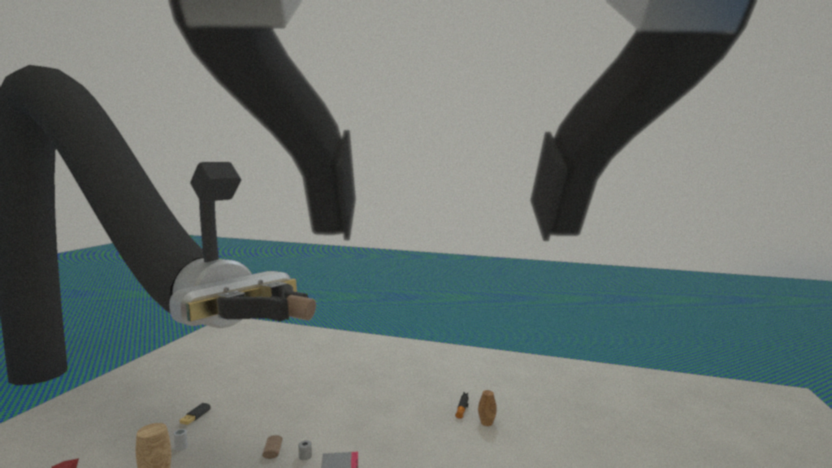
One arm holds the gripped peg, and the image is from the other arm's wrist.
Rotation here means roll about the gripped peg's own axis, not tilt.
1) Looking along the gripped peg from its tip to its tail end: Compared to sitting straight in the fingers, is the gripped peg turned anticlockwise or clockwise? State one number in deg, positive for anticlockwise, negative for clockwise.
-26.5
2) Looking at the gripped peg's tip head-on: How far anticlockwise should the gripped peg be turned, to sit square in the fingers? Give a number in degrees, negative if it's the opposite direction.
26.5
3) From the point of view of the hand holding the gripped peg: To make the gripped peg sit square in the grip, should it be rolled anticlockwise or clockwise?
clockwise
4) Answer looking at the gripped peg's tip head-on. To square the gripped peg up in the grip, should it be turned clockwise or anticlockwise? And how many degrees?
anticlockwise, 26.5°
